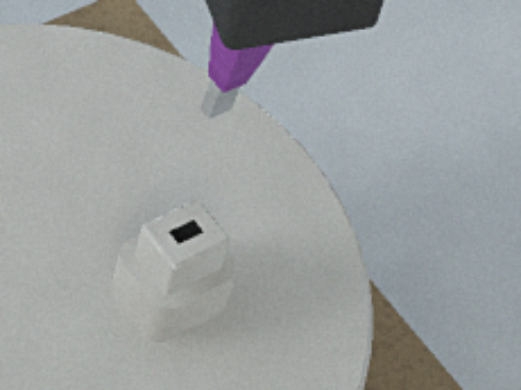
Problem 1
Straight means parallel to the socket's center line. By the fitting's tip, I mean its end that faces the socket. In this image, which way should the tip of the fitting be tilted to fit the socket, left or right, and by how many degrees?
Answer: Right, 4 degrees
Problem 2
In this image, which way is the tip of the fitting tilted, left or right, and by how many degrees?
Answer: Left, 4 degrees
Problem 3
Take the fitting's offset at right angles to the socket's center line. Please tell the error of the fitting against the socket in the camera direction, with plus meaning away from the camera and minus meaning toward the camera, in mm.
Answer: +1.2 mm
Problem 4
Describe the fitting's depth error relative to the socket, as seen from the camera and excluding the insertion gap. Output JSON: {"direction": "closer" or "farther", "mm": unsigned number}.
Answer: {"direction": "farther", "mm": 1.2}
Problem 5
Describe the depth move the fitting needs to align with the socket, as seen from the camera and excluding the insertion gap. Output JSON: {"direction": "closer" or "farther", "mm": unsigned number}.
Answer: {"direction": "closer", "mm": 1.2}
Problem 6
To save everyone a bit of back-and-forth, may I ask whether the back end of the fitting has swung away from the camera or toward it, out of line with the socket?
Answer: Away
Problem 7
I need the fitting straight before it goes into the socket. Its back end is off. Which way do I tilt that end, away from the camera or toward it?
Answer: Toward the camera.
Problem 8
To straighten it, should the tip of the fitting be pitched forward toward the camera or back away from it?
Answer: The tip should be pitched back away from the camera.
